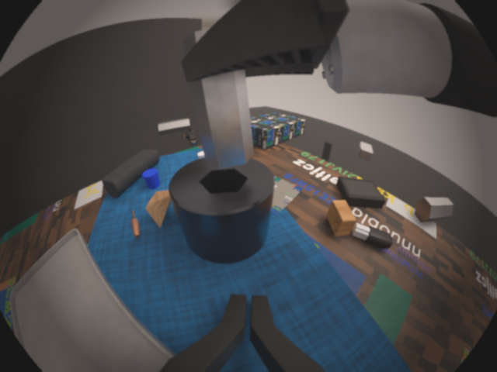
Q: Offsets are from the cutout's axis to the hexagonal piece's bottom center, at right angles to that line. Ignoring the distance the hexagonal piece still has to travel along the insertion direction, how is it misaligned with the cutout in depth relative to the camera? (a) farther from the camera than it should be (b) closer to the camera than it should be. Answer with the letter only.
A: a

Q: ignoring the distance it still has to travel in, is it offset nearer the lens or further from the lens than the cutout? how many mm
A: further from the lens, 7.0 mm

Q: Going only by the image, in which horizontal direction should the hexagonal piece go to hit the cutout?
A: Leftward

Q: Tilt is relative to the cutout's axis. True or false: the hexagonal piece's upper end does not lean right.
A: true

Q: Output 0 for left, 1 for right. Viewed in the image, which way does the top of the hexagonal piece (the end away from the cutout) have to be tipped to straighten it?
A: 1

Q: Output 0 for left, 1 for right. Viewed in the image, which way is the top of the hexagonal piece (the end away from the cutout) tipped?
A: 0

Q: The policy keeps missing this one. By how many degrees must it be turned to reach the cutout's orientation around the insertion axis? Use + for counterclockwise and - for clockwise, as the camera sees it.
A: -3°

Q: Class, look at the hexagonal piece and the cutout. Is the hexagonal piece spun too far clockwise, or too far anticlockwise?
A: anticlockwise

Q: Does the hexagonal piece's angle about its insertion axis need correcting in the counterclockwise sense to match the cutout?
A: No.
